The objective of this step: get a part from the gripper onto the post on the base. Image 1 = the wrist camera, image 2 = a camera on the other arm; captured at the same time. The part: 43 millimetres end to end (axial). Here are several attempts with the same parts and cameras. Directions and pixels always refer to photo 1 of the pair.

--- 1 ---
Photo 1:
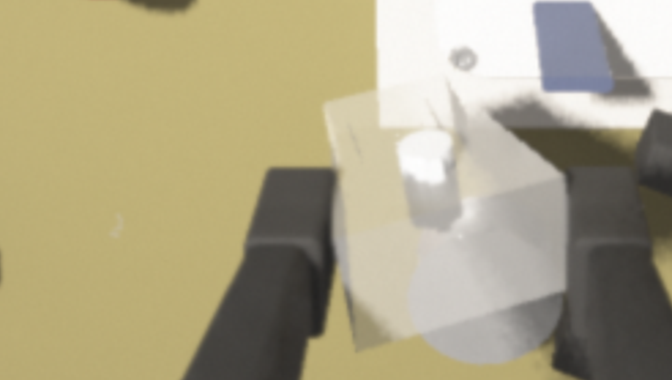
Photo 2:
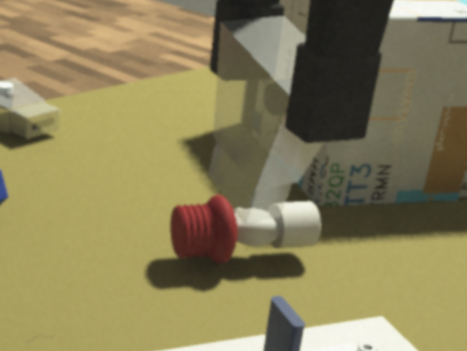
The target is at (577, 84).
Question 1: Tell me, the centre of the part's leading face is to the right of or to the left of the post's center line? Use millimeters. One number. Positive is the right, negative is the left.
-32.1

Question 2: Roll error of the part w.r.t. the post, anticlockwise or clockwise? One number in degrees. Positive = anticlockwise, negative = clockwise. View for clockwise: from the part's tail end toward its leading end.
7.5
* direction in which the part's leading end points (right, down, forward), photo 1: [-0.28, -0.29, 0.91]
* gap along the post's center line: 14.7 mm

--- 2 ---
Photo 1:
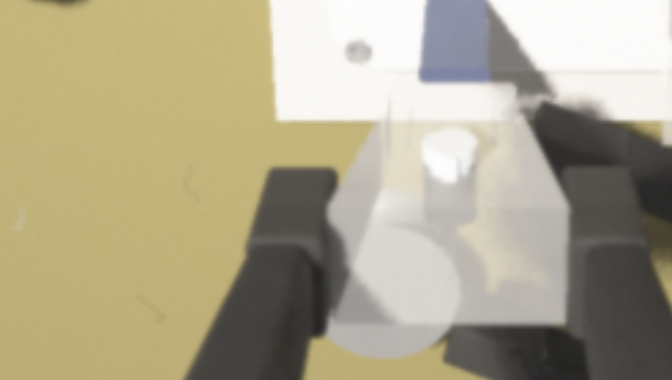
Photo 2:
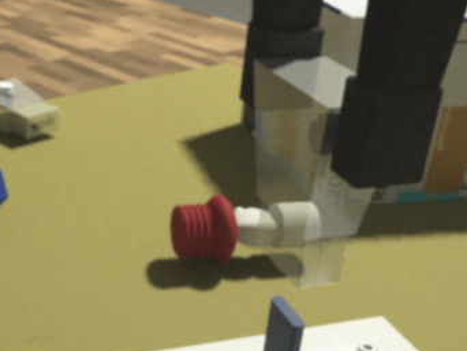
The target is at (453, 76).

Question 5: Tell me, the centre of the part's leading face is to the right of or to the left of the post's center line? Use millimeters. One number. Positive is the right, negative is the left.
0.0

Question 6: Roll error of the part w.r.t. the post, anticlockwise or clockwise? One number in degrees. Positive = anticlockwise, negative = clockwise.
0.0
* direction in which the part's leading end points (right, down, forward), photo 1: [0.00, -0.31, 0.95]
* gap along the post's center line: 13.3 mm

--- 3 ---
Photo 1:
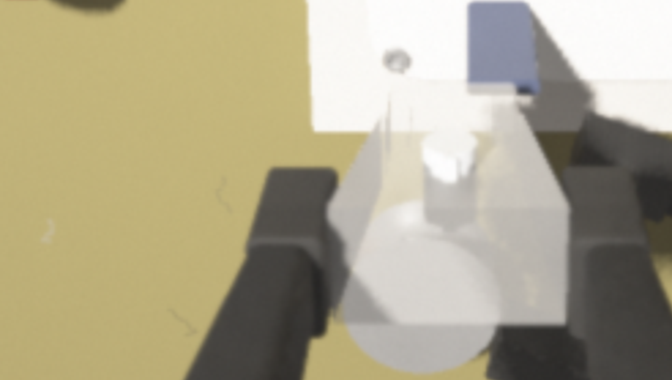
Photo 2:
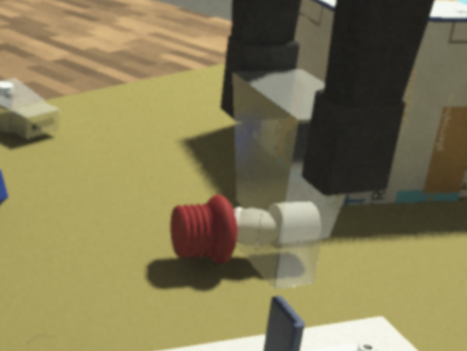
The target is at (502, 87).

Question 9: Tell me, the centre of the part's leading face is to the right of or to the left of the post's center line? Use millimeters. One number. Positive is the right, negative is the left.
-8.5

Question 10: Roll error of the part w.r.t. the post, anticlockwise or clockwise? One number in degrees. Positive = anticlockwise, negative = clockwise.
0.0
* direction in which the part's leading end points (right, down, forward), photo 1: [0.00, -0.31, 0.95]
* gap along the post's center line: 7.9 mm
